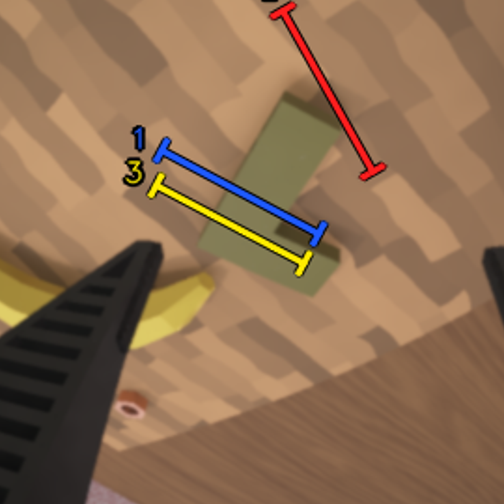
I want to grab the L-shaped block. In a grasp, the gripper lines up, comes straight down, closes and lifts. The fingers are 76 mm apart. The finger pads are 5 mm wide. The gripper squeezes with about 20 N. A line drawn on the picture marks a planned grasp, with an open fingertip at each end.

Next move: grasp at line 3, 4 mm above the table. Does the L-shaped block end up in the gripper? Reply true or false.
false
